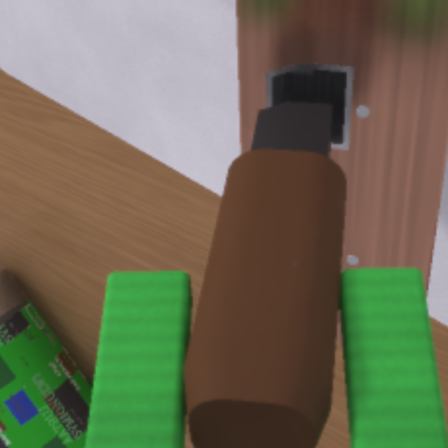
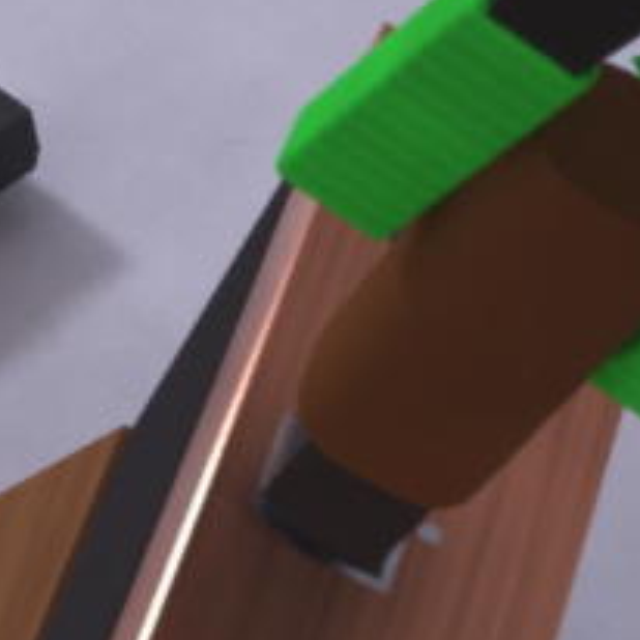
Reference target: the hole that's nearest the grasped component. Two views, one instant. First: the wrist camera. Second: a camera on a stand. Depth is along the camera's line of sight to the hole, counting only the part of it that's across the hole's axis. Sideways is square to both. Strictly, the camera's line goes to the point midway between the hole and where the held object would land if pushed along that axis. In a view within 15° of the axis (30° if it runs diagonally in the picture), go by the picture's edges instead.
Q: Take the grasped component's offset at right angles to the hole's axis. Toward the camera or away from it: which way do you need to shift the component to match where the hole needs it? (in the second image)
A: Away

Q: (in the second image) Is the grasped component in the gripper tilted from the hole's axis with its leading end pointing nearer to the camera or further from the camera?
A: further

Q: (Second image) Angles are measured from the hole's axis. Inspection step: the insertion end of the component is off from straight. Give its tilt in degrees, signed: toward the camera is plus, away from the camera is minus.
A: -3°

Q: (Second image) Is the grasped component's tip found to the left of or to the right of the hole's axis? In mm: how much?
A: left, 0.8 mm

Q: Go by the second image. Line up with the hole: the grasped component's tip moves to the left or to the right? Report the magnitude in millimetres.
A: right, 0.8 mm

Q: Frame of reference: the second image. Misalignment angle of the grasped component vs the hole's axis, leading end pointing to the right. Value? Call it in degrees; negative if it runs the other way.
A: -4

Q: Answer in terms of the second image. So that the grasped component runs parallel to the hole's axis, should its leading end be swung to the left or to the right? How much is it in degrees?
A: right, 4 degrees

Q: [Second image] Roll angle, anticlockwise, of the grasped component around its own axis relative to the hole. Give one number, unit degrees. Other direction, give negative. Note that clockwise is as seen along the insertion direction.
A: 0
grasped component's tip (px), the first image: (295, 135)
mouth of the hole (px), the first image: (308, 105)
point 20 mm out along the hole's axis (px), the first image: (288, 184)
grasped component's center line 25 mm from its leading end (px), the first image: (278, 251)
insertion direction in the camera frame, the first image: [0.17, -0.60, 0.78]
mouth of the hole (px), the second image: (339, 492)
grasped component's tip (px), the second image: (335, 483)
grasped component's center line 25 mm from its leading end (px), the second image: (464, 338)
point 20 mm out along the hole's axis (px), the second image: (430, 364)
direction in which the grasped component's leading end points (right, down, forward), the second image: [-0.49, 0.45, 0.75]
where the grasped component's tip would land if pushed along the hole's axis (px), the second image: (316, 509)
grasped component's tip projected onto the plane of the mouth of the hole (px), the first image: (299, 119)
